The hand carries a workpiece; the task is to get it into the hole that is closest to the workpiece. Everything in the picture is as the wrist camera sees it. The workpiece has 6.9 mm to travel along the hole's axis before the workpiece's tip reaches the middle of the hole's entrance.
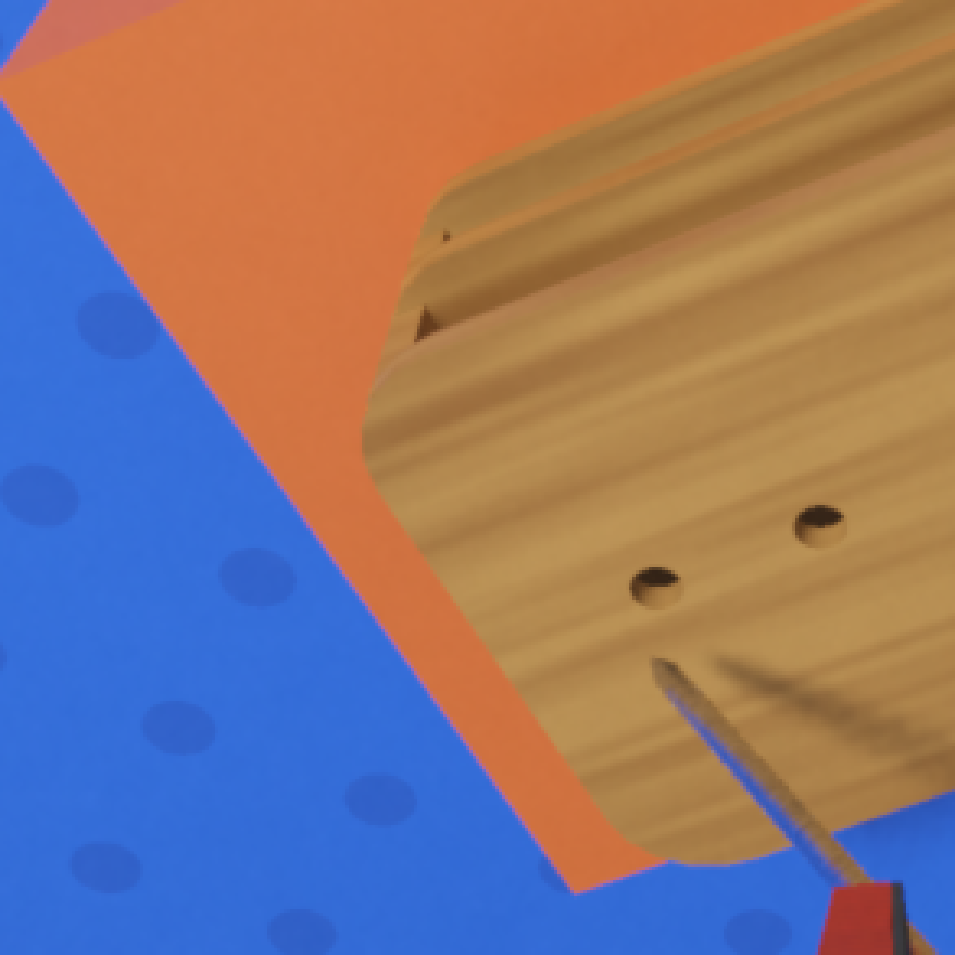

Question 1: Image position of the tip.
(651, 658)

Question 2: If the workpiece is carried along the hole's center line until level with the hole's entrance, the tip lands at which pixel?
(657, 598)

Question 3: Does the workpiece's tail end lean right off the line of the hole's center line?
yes

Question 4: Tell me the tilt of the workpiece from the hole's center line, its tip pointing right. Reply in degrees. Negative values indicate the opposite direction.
-22

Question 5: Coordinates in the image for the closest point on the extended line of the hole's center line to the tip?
(650, 647)

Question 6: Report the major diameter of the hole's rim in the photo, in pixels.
54 px

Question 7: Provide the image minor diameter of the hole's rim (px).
42 px

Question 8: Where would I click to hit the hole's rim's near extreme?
(658, 567)

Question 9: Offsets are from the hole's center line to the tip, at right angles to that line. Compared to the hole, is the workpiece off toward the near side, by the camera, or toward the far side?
Toward the far side, 1.1 mm.

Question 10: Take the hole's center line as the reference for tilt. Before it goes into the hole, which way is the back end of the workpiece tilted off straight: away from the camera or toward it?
The back end is tilted 20° toward the camera.

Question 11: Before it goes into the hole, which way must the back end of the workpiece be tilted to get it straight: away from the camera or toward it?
The back end must be tilted 20° away from the camera.

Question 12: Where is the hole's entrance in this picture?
(656, 588)

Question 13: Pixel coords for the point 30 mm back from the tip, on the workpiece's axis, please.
(809, 836)

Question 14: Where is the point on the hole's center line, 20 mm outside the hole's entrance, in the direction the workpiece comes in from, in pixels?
(638, 773)

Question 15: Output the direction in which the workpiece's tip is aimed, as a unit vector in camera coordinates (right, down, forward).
[-0.44, -0.16, 0.88]

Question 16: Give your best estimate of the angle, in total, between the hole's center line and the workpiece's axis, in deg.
30°
